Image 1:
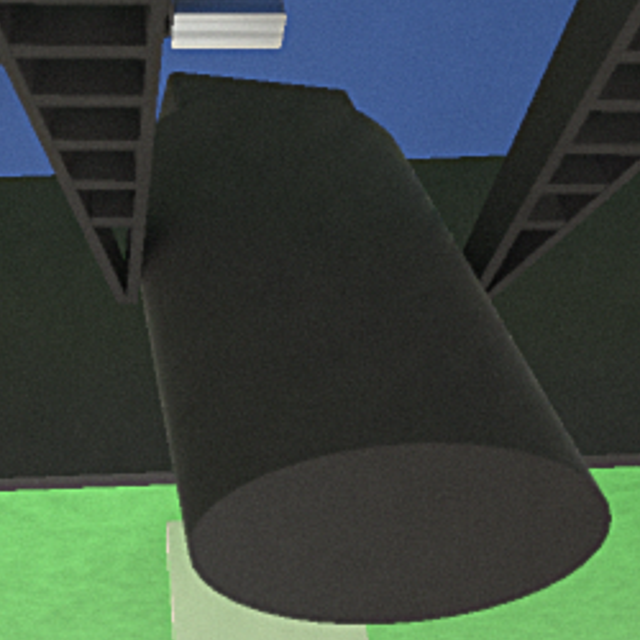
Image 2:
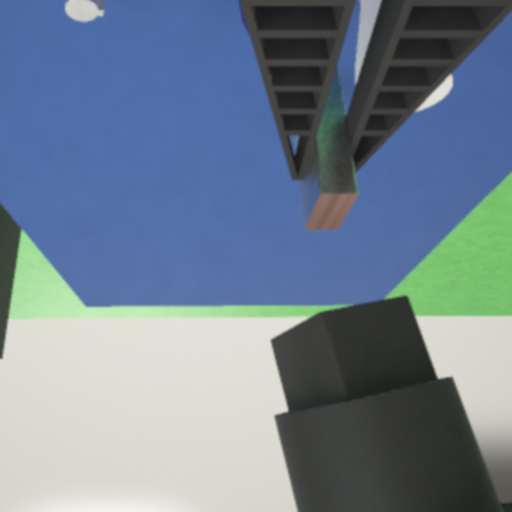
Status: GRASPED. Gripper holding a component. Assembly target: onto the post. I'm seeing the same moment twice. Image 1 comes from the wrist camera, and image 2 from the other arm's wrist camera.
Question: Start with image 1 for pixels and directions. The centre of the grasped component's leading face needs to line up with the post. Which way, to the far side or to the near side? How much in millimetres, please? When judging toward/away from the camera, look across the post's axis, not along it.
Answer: 2.4 mm to the near side
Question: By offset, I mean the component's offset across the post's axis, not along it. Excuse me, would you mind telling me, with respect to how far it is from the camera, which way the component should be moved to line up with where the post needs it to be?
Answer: Nearer the camera
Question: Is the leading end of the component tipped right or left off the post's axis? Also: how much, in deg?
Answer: 7° left
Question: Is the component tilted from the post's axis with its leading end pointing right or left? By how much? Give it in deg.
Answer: 7° left
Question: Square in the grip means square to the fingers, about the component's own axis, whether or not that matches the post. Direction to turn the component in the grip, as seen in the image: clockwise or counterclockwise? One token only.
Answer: counterclockwise
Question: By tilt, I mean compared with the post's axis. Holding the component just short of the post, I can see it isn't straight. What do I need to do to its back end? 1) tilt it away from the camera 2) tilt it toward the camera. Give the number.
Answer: 1
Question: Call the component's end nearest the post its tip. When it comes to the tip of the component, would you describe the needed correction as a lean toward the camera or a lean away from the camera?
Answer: Toward
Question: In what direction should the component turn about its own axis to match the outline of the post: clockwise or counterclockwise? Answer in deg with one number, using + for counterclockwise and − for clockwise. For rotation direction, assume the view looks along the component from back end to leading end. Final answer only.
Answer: 10
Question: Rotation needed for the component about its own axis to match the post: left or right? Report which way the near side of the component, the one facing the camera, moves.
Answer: Left
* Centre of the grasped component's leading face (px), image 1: (246, 127)
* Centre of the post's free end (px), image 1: (228, 31)
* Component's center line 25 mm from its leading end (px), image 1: (275, 206)
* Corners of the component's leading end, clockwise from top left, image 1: (168, 69), (349, 89), (316, 180), (146, 165)
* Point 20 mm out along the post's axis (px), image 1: (237, 98)
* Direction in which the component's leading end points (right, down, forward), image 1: [-0.08, -0.61, 0.79]
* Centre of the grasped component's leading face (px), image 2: (332, 319)
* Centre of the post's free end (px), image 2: (329, 213)
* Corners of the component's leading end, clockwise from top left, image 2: (268, 340), (319, 311), (410, 294), (343, 325)
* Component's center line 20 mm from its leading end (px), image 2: (361, 413)
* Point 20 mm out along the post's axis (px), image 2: (340, 292)
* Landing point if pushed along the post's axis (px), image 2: (320, 214)
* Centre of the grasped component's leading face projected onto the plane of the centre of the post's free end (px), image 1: (233, 40)
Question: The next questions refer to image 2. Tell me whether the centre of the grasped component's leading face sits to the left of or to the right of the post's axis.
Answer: Left
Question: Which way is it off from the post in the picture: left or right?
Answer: Left
